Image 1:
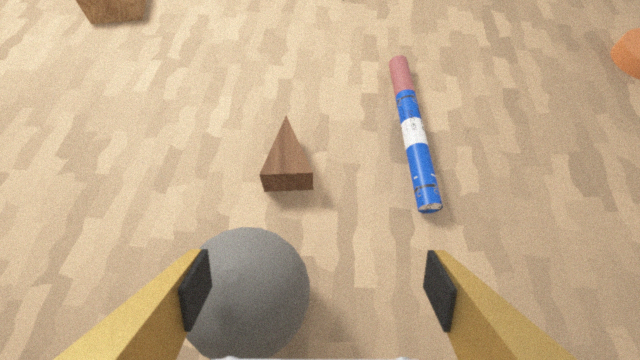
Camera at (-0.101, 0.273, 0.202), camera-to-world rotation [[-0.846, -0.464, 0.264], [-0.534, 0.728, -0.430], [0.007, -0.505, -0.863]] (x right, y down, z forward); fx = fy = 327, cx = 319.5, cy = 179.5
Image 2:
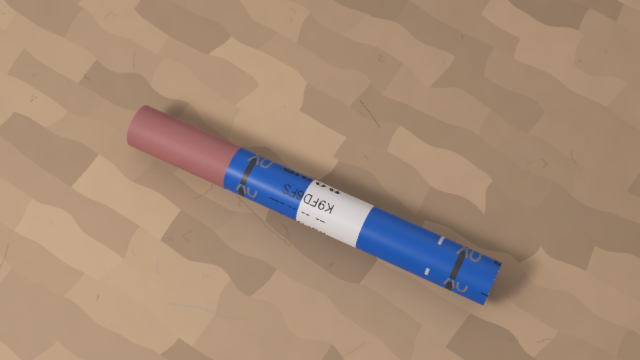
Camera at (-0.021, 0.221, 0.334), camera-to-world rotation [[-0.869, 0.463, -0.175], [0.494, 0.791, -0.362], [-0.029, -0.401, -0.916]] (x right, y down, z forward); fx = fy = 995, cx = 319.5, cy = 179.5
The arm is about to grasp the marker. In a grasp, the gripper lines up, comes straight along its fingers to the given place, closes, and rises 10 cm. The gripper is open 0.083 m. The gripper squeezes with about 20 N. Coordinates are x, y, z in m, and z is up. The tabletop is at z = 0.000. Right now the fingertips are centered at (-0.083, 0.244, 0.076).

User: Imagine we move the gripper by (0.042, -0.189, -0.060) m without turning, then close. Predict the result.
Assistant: It's held firmly, and lifts cleanly.

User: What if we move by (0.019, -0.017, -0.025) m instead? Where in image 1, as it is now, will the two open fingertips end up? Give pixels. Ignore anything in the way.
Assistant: (218, 231) and (388, 232)

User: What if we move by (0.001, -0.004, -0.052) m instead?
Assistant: (242, 286) and (398, 286)
